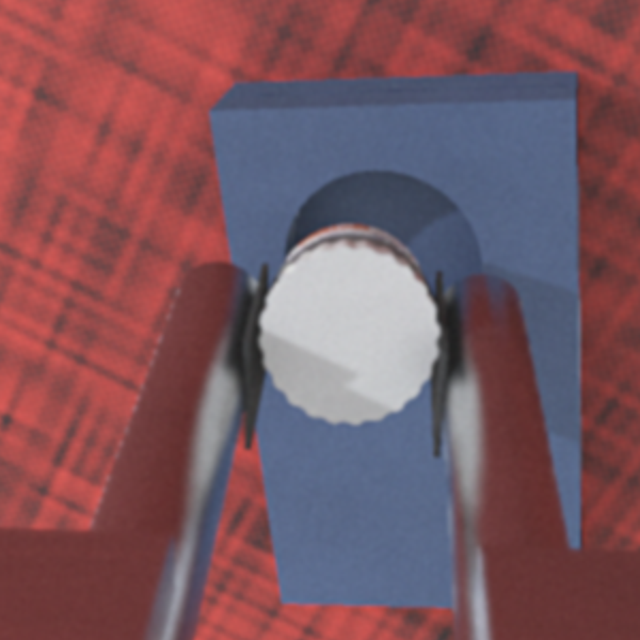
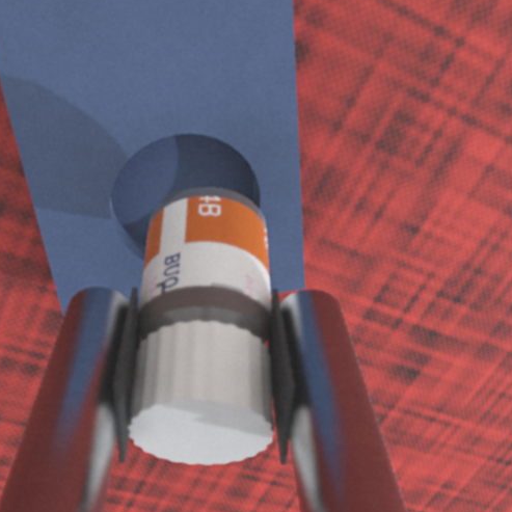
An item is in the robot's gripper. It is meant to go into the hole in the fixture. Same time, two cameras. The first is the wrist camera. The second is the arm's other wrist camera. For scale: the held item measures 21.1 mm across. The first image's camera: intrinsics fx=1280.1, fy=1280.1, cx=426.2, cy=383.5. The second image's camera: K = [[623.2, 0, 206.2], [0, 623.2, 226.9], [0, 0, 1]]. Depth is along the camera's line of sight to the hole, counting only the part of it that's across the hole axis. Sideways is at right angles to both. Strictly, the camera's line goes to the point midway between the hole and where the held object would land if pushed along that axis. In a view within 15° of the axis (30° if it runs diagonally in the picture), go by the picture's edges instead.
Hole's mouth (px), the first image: [382, 265]
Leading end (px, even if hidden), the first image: [351, 297]
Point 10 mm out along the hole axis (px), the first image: [372, 293]
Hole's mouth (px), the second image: [186, 205]
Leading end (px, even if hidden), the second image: [207, 221]
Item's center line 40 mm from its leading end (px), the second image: [201, 427]
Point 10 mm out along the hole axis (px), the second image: [192, 229]
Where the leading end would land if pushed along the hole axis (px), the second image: [201, 199]
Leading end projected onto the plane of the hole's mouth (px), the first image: [362, 271]
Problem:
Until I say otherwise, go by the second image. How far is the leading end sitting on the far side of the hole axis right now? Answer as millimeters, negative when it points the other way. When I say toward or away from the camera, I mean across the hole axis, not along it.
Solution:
-0.4
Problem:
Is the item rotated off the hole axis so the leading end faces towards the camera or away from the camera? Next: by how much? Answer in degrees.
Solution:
Towards, 16.9 degrees
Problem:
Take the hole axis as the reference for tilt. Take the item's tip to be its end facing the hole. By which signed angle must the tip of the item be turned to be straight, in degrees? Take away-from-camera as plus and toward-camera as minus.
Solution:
+16.9°
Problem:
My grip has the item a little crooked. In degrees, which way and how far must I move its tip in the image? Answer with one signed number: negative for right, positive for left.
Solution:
12.6°
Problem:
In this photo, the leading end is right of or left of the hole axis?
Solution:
Right
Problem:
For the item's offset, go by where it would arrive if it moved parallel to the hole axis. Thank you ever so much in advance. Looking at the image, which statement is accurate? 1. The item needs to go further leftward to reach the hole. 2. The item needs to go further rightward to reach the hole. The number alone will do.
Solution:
1
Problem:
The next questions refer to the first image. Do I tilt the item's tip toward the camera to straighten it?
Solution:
Yes.
